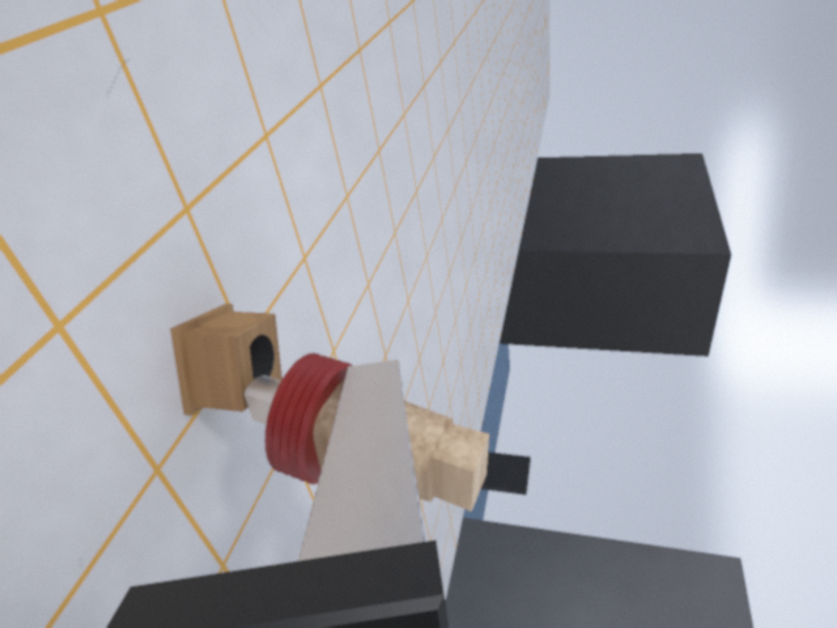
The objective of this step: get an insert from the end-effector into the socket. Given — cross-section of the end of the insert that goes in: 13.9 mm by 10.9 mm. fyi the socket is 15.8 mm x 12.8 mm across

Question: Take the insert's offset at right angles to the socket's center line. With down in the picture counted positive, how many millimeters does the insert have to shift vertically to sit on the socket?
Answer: -11.1 mm
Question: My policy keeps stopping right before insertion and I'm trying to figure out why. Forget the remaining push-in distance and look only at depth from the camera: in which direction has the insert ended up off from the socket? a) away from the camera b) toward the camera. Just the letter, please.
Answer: b
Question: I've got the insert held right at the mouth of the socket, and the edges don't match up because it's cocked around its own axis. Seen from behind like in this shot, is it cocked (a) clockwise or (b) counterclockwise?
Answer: b
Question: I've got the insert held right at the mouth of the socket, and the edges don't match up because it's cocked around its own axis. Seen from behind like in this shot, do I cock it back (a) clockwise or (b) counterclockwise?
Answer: a
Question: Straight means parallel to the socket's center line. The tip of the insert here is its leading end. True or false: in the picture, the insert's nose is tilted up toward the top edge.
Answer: True
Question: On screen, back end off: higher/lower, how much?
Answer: Lower, 11.1°
